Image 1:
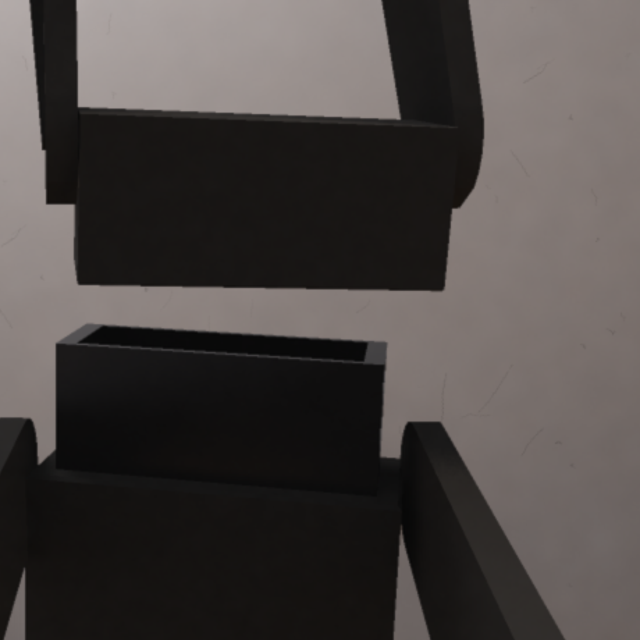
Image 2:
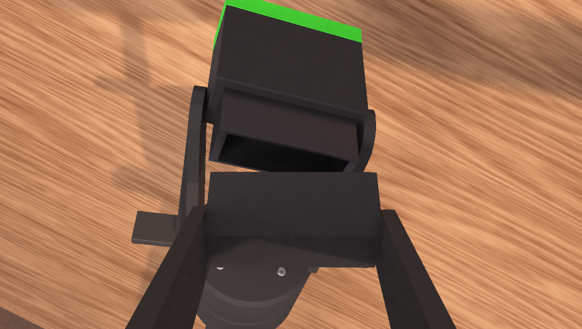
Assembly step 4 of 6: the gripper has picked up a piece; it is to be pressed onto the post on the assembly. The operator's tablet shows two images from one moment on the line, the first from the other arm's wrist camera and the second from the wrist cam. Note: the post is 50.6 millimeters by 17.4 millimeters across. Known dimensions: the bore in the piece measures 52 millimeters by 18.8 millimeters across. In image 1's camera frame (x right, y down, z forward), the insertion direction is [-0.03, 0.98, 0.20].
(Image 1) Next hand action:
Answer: Tilt the piece's tail end 2.2° away from the camera, pivoting on its leading end. Roll it 18.2° clockwise, as seen from its tail end. Shift the piece 3.9 mm left and 1.2 mm away from the camera. Then guide it straight on.

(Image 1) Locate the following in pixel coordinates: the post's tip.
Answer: (225, 342)

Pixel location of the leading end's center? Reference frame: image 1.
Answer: (252, 274)

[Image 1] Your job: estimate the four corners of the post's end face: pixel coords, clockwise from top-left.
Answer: (55, 343), (86, 323), (387, 342), (384, 364)

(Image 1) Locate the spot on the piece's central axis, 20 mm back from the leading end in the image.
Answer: (259, 145)

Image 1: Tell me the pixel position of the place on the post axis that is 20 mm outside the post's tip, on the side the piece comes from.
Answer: (229, 216)

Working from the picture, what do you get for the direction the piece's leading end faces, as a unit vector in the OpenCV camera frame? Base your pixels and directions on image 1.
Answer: [-0.04, 0.97, 0.23]

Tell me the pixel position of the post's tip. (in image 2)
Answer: (283, 160)

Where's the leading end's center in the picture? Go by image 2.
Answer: (293, 189)

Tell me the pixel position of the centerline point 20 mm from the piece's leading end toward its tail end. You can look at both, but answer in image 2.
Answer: (293, 240)

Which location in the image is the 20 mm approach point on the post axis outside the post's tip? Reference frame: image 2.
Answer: (282, 207)

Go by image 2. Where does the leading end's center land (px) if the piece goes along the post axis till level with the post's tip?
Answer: (293, 164)

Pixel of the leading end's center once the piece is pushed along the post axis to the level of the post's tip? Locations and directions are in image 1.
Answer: (249, 344)
